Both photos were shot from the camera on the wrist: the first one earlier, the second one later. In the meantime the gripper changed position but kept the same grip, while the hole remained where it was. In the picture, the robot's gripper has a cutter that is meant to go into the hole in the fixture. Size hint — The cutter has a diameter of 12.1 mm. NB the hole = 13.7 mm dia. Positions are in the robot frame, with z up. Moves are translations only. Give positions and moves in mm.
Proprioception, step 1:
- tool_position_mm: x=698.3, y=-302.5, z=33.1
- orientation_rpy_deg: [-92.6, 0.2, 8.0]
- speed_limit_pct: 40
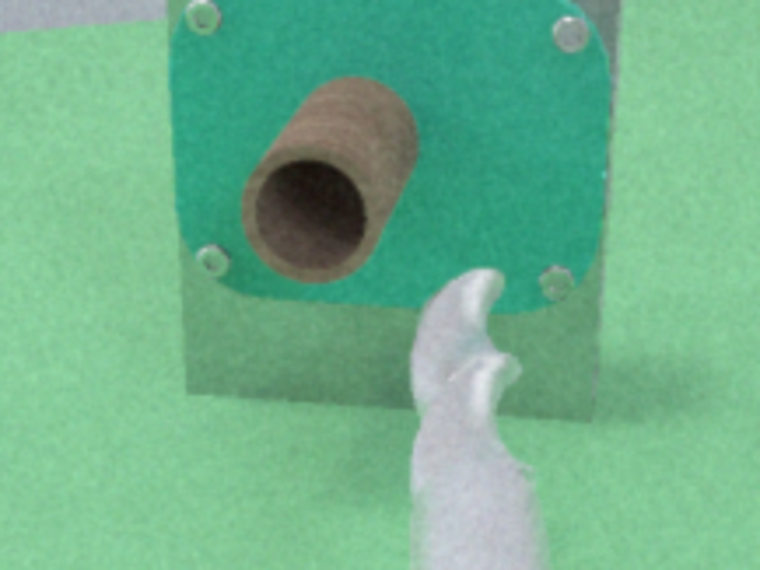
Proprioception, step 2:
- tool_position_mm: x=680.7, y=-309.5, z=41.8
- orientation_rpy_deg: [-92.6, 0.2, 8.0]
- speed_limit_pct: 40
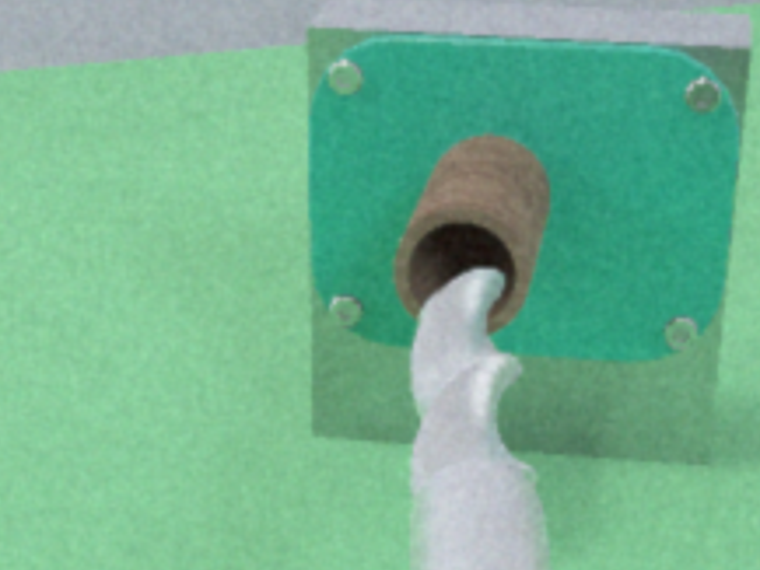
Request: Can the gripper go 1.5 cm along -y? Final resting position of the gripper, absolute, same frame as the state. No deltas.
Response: x=680.7, y=-324.5, z=41.8

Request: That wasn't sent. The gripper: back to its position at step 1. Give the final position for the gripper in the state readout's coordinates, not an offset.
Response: x=698.3, y=-302.5, z=33.1
